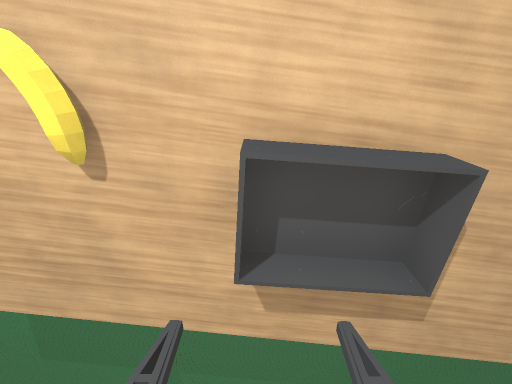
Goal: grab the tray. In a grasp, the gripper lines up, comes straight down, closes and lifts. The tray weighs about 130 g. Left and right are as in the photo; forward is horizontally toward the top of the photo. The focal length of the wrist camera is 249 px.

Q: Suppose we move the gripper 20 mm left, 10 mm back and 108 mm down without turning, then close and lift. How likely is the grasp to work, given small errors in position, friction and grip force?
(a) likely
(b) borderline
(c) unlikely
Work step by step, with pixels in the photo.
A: Open fingertips: (196, 227) and (279, 227)
Their height above the table: 9 mm
Way in: clear.
The fingers overlap it by 34 mm from their tips.
Width at the pads: 4 mm
Once gripped, the pads press on it head-on.
Weight: about 130 g
Center of mass: (336, 215), 84 mm horizontally from the middle of where it's gripped
The pads can hold that.
Answer: a

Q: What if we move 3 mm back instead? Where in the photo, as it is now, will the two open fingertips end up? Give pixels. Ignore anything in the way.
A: (183, 329) and (335, 330)

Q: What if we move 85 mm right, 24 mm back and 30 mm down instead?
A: (332, 312) and (452, 312)
